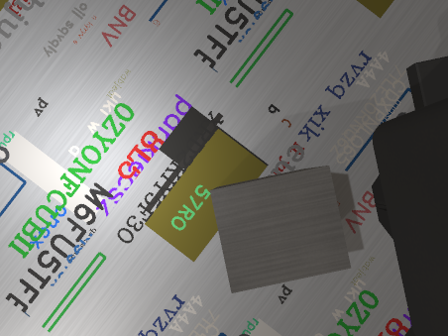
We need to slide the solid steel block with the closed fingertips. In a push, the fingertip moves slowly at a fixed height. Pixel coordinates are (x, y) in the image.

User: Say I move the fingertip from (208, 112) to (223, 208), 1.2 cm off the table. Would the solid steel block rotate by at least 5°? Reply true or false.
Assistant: true
